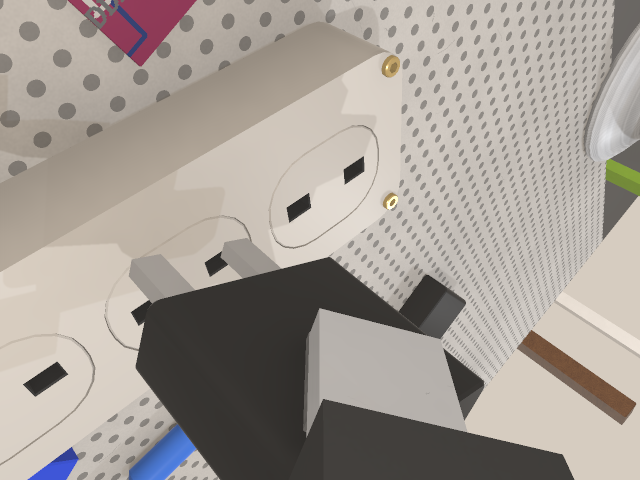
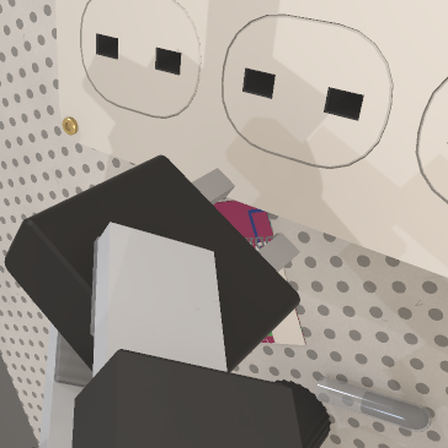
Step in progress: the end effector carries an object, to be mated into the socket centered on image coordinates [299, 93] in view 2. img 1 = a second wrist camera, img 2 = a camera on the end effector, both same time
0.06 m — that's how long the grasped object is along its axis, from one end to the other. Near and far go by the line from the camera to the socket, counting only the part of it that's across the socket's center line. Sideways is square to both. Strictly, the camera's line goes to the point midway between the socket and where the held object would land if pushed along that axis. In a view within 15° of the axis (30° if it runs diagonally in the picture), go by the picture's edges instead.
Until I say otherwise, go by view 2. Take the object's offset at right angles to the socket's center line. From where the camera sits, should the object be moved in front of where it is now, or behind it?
in front
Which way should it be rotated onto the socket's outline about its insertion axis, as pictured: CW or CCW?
CCW
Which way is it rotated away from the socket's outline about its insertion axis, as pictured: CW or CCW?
CW
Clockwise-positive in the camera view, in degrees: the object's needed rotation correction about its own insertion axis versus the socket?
-29°
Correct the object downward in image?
No
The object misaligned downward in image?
Yes
